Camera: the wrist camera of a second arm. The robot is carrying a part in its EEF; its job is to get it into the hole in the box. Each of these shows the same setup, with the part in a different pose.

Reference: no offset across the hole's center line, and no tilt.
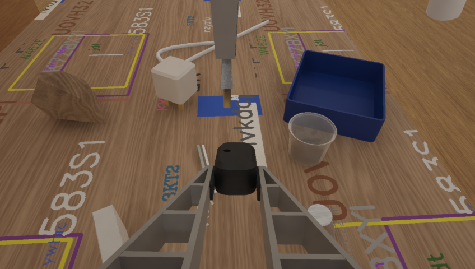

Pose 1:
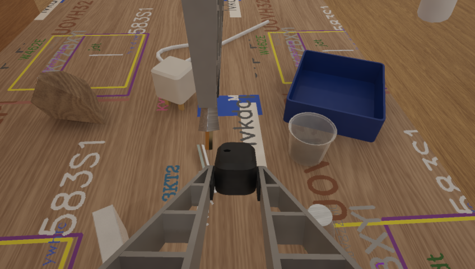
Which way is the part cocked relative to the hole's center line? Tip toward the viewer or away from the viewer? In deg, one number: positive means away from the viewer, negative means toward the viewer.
-11
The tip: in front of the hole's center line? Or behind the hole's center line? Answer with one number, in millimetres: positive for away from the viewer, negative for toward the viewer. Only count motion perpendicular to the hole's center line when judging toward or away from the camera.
1
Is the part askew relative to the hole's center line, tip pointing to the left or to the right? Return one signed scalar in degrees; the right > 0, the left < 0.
-2

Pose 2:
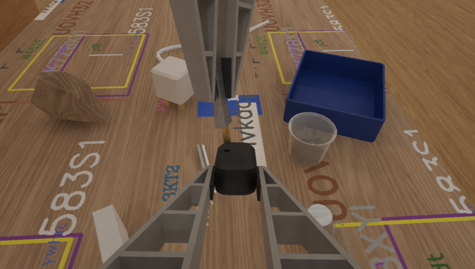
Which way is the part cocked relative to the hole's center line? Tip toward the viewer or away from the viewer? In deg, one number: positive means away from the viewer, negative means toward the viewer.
1
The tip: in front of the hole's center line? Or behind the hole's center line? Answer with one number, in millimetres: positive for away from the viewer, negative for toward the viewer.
4
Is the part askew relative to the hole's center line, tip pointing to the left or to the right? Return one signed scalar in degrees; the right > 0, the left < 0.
9

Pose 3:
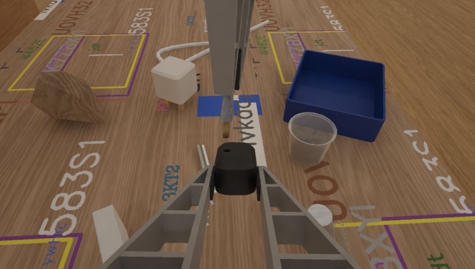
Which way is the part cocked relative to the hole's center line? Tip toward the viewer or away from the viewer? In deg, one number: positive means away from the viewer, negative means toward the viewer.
1
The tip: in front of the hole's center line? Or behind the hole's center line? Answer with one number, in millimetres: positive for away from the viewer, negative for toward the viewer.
1
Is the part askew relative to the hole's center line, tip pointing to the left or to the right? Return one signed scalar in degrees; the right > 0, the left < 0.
-4

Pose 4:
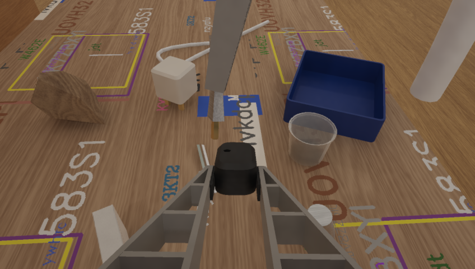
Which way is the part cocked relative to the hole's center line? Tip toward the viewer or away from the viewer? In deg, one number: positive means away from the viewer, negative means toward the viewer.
-2
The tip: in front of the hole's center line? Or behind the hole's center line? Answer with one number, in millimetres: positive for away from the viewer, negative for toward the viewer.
-6
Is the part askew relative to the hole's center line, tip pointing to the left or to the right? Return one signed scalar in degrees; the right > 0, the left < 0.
-2

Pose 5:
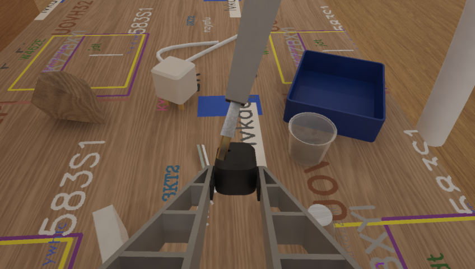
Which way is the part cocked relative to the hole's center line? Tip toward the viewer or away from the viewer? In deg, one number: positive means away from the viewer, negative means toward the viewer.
-16
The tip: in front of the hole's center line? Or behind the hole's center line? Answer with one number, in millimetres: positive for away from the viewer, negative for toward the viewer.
-31
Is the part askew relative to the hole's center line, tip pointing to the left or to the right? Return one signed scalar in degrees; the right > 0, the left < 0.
-15

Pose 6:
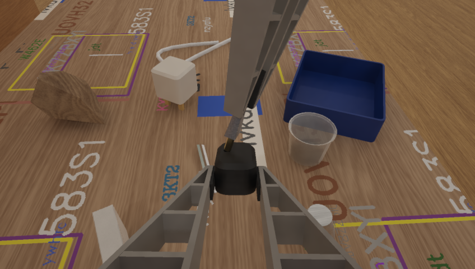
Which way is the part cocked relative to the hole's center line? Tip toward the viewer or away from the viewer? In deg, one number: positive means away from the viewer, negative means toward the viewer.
12
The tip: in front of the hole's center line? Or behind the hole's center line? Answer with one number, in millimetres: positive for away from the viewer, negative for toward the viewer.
-1
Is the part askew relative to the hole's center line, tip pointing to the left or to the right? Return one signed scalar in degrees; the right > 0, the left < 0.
-16

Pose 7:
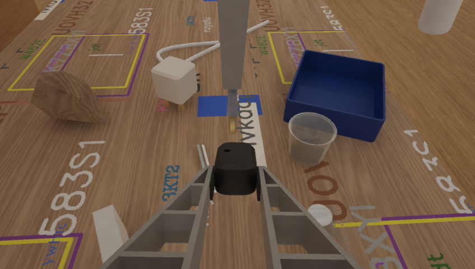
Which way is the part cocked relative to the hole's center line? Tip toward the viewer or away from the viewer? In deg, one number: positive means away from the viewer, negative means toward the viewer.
0
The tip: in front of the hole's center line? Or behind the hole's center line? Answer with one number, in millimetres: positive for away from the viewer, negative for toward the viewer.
0
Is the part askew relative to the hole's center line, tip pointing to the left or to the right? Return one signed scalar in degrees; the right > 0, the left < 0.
0
